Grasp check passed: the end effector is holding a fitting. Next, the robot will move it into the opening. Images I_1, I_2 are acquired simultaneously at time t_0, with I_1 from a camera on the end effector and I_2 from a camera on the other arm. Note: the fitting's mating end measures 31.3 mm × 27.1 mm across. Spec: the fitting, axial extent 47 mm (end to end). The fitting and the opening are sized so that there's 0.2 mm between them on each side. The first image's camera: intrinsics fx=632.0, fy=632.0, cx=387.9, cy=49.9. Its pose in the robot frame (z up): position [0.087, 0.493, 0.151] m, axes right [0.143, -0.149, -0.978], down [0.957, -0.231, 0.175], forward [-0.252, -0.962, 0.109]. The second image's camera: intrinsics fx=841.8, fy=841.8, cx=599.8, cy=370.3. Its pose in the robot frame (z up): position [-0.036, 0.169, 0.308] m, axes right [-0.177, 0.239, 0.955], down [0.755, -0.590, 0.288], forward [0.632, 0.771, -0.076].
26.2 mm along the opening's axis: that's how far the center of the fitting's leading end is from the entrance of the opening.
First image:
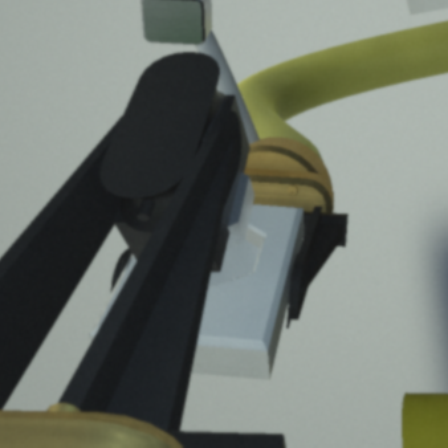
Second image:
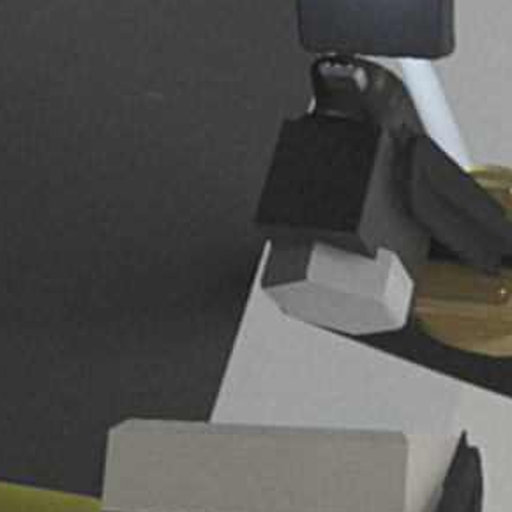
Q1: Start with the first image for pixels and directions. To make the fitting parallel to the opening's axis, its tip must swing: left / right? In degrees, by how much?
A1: 8.4° left
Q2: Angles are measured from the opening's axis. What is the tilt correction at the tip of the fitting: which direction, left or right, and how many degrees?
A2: Left, 8.4°
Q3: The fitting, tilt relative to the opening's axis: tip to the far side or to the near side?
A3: Far side
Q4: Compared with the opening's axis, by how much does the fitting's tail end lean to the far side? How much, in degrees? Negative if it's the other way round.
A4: -11.1
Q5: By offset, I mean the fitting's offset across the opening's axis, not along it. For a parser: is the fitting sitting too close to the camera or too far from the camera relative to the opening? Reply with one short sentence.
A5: It is too close to the camera.
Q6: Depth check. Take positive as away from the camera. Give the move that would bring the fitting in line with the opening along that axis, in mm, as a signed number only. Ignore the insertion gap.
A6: +12.1
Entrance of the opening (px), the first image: (218, 249)
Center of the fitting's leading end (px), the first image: (207, 219)
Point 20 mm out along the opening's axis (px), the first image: (212, 205)
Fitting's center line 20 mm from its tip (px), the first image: (190, 180)
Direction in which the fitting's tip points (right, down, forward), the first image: [0.03, 0.73, 0.68]
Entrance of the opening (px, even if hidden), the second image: (309, 428)
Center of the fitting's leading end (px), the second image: (332, 309)
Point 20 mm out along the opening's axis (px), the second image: (317, 329)
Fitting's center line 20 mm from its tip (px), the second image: (353, 227)
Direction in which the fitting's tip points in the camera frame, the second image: [-0.13, 0.94, -0.32]
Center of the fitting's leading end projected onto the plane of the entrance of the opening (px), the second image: (323, 430)
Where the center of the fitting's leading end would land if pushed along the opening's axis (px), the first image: (214, 278)
